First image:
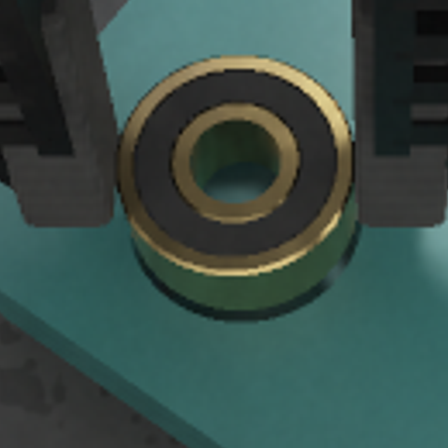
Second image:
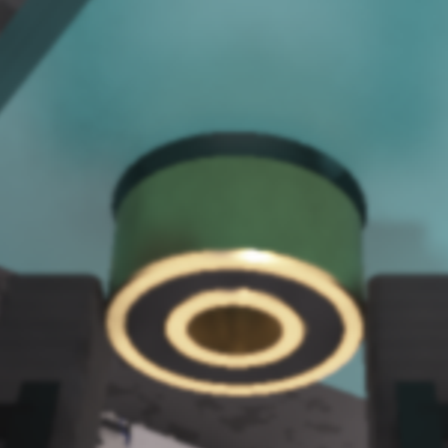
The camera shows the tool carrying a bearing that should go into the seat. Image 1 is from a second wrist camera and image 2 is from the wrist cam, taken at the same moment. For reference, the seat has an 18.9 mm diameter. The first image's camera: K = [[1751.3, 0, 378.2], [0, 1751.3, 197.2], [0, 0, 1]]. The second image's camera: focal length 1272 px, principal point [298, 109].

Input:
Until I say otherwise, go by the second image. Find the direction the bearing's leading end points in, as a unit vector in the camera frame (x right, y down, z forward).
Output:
[0.00, -0.75, 0.66]
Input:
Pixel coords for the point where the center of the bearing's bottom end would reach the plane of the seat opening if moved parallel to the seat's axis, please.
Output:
[239, 214]
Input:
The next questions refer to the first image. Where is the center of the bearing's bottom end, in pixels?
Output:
[243, 201]
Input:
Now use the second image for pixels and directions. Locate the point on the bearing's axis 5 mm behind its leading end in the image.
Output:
[236, 292]
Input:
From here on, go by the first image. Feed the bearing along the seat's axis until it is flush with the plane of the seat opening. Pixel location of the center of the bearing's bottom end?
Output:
[245, 210]
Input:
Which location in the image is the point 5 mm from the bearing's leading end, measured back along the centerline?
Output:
[238, 177]
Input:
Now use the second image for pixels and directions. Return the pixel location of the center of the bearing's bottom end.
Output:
[238, 234]
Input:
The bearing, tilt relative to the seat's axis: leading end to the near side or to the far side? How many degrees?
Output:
0 deg
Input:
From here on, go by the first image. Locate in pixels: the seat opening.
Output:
[245, 209]
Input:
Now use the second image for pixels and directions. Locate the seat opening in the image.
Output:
[239, 214]
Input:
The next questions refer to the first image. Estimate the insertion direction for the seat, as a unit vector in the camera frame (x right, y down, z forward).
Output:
[0.00, 0.38, 0.92]
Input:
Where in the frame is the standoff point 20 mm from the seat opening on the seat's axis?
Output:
[223, 101]
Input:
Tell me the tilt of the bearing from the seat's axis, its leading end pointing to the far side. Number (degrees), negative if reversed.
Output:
0
